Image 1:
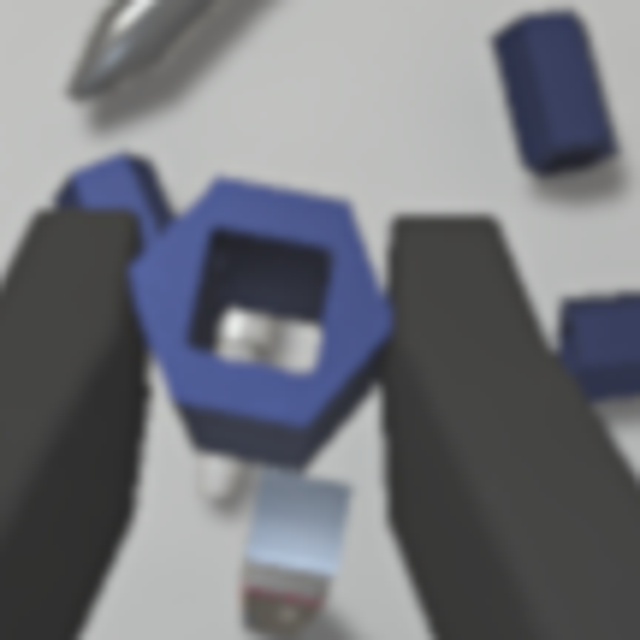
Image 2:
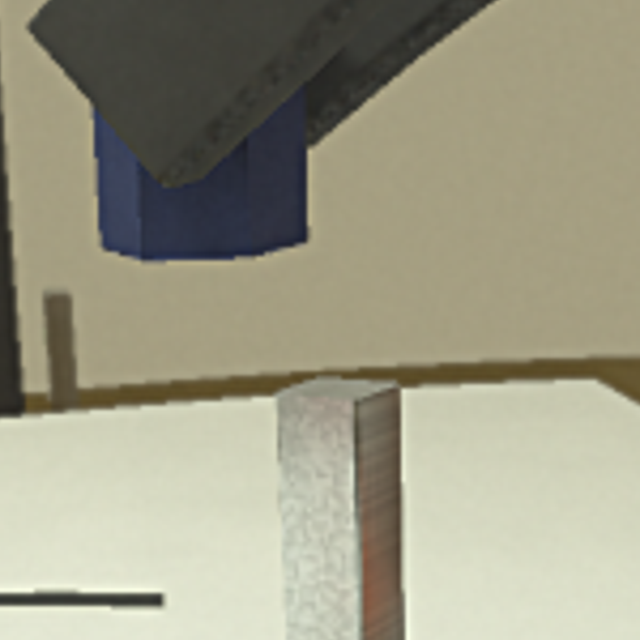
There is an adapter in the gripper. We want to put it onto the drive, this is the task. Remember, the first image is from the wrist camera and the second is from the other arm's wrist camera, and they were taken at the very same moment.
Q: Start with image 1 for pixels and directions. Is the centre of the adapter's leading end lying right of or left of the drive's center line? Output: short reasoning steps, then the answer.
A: Lower end at x=267, y=370, drive at x=299, y=521
Gap along the axis ≈ 14.8 mm
Pushed straight on, it lands at x=265, y=402
Its miss has a component of 35.6 px left
Scale that way ≈ 9.78 px/mm
Offset = 35.6 / 9.78 = 3.6 mm
Answer: left
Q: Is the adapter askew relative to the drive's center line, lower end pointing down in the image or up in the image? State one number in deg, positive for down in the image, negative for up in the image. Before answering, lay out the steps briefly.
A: Lower end at x=267, y=370
20 mm back along its center line: x=262, y=322
If it were straight, that would be at x=271, y=316
The difference has a component of 6.3 px down in the image
At about 12.01 px/mm, that's 6.3 / 12.01 = 0.5 mm
Its upper end leans asin(0.5 / 20) = 1° that way, so its lower end points up in the image
Answer: -1
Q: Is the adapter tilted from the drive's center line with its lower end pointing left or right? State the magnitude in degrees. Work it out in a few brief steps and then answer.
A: Lower end at x=267, y=370
20 mm back along its center line: x=262, y=322
If it were straight, that would be at x=271, y=316
The difference has a component of 8.6 px left
At about 12.4 px/mm, that's 8.6 / 12.4 = 0.7 mm
Its upper end leans asin(0.7 / 20) = 2° that way, so its lower end points right
Answer: right, 2°
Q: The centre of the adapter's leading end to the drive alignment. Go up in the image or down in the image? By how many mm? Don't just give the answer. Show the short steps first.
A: Lower end at x=267, y=370, drive at x=299, y=521
Gap along the axis ≈ 14.8 mm
Pushed straight on, it lands at x=265, y=402
Its miss has a component of 117.8 px up in the image
Scale that way ≈ 9.65 px/mm
Offset = 117.8 / 9.65 = 12.2 mm
Answer: down, 12.2 mm
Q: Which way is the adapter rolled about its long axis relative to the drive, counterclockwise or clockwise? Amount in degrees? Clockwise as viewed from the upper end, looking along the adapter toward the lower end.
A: clockwise, 1°
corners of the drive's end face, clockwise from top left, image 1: x=262, y=467, x=353, y=484, x=337, y=575, x=245, y=558
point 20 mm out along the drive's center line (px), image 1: x=307, y=493
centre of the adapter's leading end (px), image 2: x=203, y=246
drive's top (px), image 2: x=338, y=388
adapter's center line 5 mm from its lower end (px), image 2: x=201, y=197
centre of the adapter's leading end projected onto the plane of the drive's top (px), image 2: x=211, y=390
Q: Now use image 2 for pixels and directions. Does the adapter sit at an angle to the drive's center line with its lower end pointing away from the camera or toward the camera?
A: away
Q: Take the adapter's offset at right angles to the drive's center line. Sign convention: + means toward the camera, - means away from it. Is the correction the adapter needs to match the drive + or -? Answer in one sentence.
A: The correction is +.
